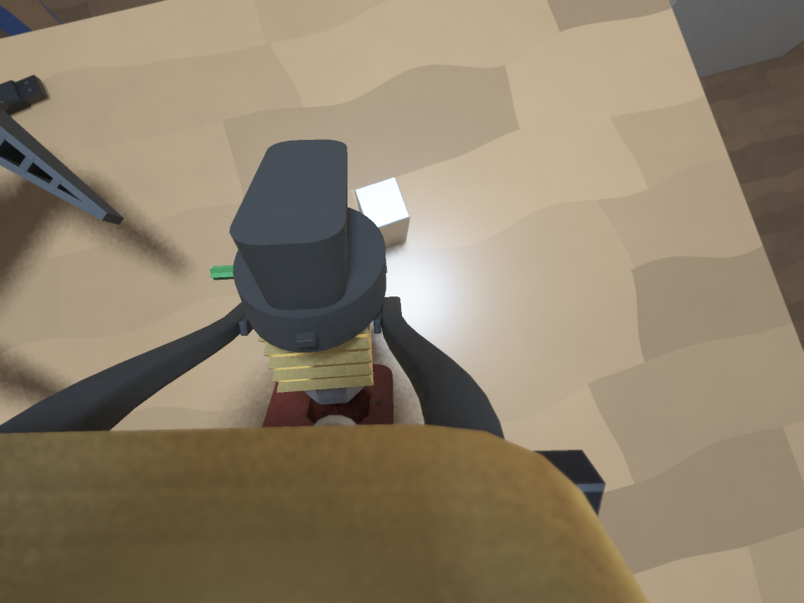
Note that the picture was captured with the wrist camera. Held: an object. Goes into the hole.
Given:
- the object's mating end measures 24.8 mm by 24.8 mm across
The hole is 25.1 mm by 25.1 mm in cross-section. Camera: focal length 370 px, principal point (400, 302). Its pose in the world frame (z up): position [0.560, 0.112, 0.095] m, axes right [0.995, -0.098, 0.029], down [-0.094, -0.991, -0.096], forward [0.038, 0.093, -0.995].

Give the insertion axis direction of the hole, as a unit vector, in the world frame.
[-0.06, -0.74, -0.67]

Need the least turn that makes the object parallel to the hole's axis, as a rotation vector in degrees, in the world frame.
[-5, 1, 0]

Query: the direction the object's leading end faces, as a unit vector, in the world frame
[-0.05, -0.68, -0.73]

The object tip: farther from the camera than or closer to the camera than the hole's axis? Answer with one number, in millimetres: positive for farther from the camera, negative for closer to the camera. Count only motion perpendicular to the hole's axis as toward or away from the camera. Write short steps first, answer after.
Leading end at (335, 377), hole at (338, 403)
Gap along the axis ≈ 15.8 mm
Pushed straight in, it lands at (338, 403)
Its miss has a component of 0.0 px farther from the camera
Scale that way ≈ 1.94 px/mm
Offset = 0.0 / 1.94 = 0.0 mm
So: 0.0

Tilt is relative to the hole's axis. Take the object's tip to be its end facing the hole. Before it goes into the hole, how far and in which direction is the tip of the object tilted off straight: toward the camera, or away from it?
5° away from the camera

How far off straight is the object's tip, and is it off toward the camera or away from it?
5°, away from the camera
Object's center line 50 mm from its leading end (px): (316, 274)
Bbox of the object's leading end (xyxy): [303, 353, 365, 404]
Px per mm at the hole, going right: 2.5
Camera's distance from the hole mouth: 16.1 cm
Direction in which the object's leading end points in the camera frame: [-0.01, 0.75, 0.67]
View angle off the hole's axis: 39°
